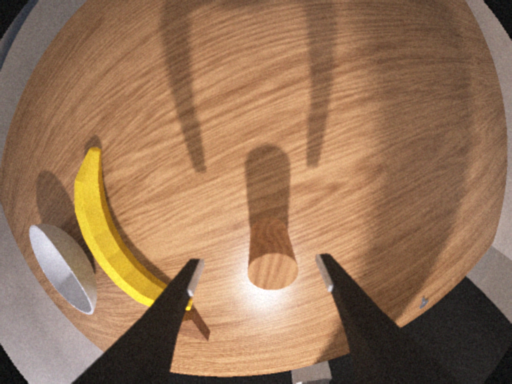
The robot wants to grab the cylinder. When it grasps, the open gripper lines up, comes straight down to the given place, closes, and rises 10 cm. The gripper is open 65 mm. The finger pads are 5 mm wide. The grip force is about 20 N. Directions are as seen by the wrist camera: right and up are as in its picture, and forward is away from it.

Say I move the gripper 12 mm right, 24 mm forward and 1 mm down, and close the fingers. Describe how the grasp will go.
It's held firmly, and lifts cleanly.

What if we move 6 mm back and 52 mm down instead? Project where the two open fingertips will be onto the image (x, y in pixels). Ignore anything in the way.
[210, 332] and [308, 330]

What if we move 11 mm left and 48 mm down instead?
[195, 321] and [291, 322]

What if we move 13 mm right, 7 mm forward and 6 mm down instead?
[228, 266] and [329, 260]

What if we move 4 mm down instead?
[204, 266] and [314, 262]
